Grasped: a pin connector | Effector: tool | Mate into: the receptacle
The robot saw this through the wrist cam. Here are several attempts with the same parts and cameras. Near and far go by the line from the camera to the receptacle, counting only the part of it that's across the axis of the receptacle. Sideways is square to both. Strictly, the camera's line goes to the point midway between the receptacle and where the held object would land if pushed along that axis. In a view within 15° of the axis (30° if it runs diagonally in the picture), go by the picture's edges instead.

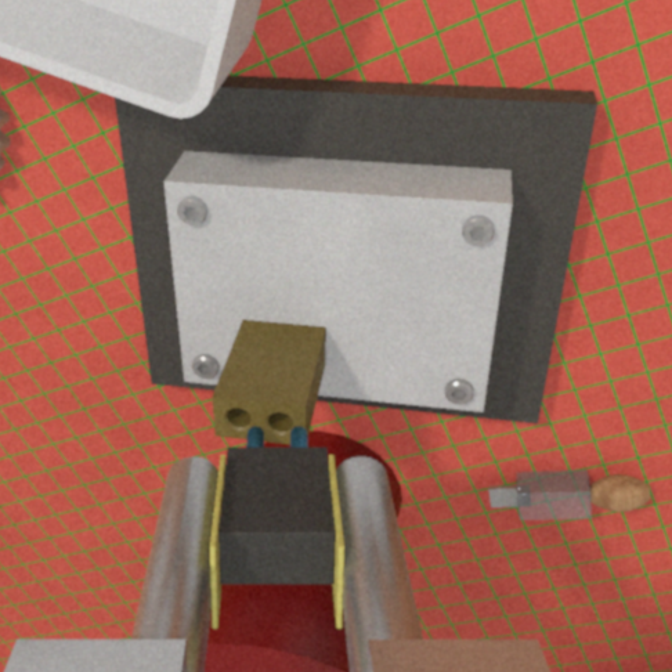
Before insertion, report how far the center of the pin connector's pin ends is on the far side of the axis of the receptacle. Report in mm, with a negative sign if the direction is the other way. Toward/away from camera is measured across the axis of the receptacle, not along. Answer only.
0.3
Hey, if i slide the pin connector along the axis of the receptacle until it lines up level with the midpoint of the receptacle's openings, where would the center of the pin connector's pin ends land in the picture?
(278, 428)

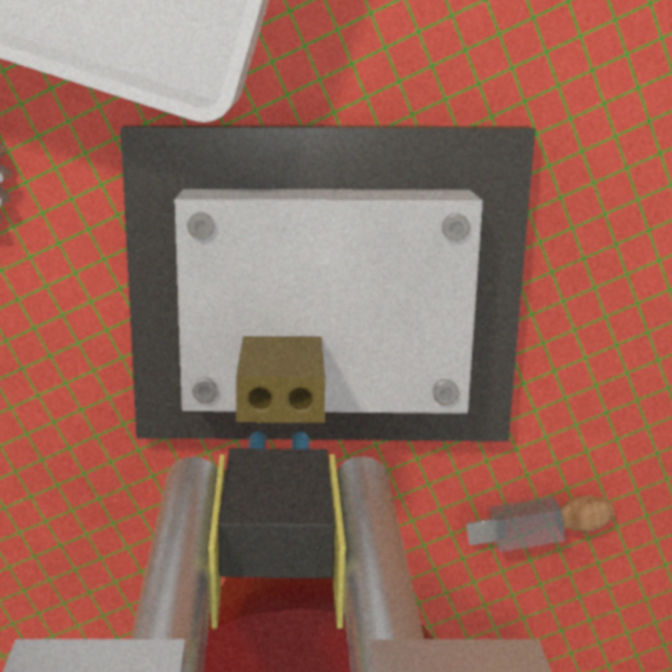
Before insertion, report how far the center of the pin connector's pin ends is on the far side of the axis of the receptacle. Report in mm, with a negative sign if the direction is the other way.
3.4
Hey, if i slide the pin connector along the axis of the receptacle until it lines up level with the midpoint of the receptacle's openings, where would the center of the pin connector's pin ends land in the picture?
(280, 415)

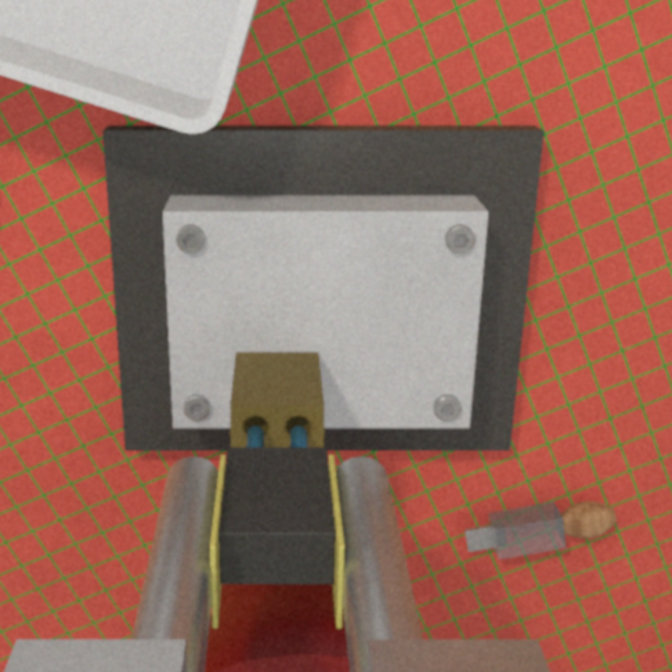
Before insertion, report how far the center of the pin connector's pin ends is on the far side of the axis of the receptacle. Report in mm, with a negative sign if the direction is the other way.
0.0
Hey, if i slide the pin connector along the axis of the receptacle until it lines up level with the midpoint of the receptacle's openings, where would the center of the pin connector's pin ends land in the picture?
(277, 428)

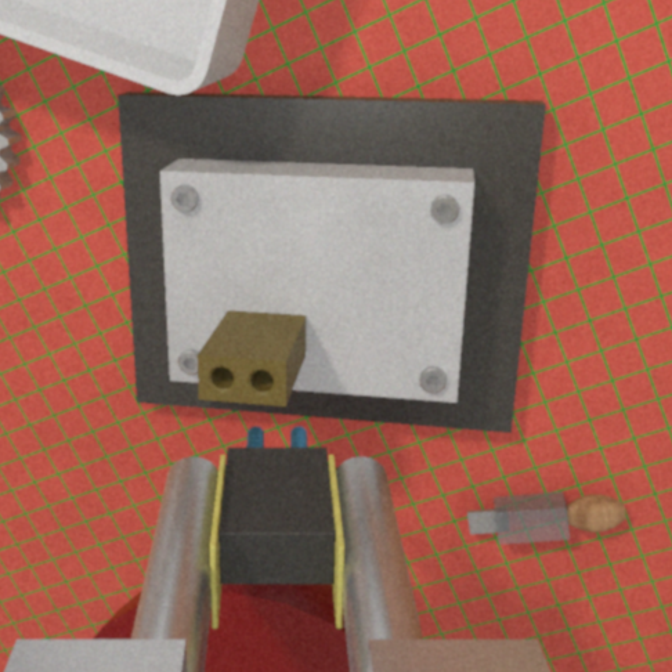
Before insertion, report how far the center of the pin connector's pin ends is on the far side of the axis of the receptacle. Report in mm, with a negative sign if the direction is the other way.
1.8
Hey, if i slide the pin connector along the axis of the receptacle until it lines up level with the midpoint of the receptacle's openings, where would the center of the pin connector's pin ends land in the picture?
(286, 410)

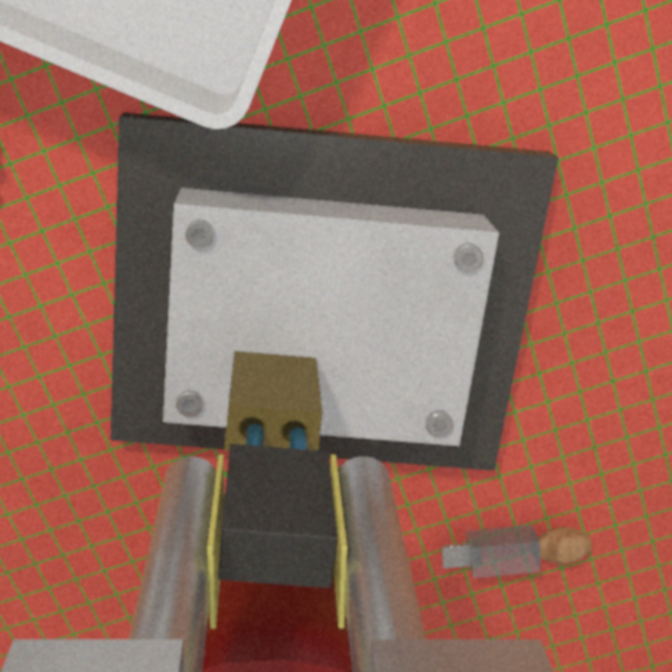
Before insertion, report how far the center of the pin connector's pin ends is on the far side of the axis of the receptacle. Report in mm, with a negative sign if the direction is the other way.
-0.1
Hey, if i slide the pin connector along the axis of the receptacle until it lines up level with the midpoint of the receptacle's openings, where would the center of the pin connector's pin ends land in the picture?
(276, 431)
